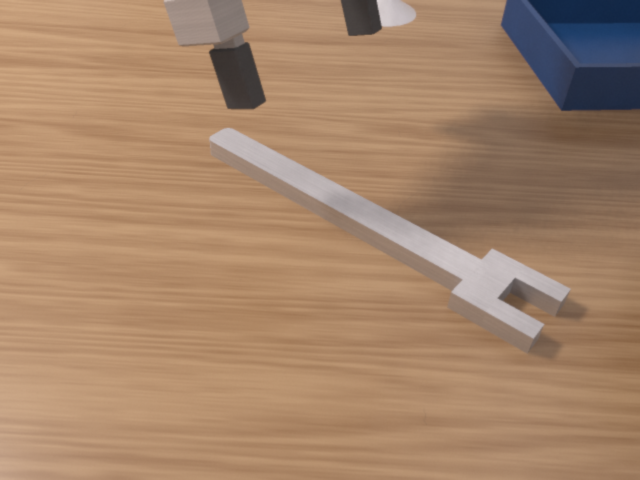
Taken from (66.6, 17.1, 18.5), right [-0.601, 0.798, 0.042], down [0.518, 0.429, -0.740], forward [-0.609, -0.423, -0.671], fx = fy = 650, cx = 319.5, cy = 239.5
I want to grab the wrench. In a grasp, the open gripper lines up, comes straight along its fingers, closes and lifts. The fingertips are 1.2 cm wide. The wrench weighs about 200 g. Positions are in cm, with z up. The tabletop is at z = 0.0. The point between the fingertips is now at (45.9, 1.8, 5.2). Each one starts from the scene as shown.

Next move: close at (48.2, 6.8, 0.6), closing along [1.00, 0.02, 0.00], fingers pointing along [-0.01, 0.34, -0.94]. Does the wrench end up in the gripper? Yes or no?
Yes

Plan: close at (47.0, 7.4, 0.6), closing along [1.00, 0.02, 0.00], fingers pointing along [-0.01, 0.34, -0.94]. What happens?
It's held firmly, and lifts cleanly.

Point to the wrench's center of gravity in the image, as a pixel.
(375, 225)
